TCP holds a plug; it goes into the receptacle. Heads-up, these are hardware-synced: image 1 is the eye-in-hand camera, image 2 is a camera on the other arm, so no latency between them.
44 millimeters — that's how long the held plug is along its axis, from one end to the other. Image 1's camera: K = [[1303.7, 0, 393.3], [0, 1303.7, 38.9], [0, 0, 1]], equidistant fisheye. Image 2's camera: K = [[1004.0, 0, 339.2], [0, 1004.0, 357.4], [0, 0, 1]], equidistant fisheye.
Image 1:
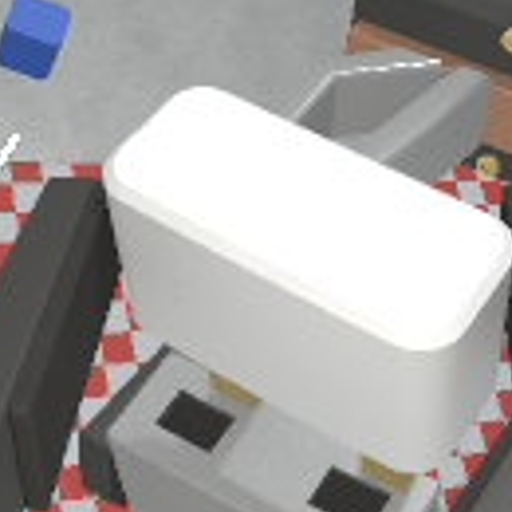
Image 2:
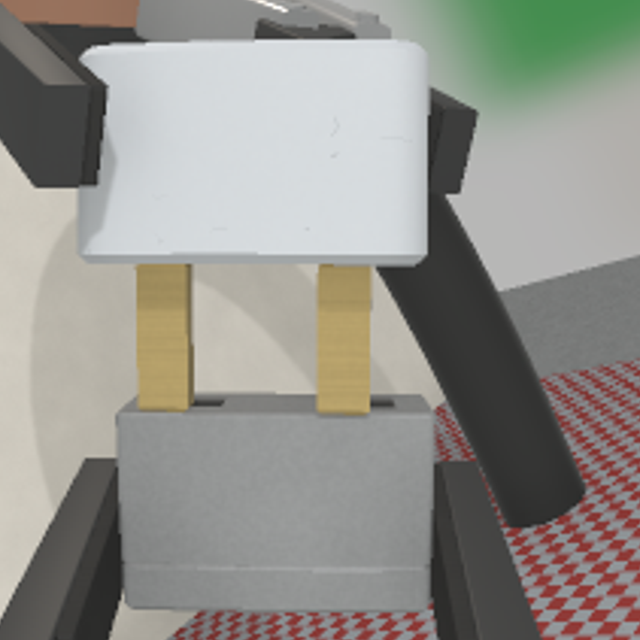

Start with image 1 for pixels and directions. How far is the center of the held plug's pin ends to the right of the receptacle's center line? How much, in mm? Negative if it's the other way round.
5.6

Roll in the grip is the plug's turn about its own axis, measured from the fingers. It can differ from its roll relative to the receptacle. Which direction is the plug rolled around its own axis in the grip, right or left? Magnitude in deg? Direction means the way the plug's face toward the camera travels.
31 degrees left

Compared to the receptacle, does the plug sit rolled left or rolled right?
left

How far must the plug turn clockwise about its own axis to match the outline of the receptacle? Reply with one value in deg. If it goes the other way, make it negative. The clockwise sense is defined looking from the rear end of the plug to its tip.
-3

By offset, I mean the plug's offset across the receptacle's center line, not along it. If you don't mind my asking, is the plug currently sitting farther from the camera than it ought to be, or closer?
farther

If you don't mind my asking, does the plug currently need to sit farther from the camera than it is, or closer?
closer

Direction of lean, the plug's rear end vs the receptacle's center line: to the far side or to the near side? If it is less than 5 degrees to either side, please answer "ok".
ok
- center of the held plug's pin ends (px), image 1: (314, 429)
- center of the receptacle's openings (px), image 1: (270, 459)
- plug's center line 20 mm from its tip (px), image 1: (309, 339)
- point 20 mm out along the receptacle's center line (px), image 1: (260, 371)
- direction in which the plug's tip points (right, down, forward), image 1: [-0.02, 0.74, 0.67]
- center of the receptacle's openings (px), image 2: (276, 403)
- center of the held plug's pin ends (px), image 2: (254, 411)
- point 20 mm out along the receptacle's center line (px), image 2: (276, 247)
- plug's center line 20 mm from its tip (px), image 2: (253, 247)
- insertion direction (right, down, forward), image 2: [-0.01, 0.99, 0.14]
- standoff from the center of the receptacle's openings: 0.2 mm
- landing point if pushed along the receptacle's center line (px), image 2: (254, 412)
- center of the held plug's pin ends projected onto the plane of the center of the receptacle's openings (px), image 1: (314, 430)

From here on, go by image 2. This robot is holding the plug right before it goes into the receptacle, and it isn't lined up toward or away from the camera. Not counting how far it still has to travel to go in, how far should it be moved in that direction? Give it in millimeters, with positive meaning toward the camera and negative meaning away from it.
-6.1 mm
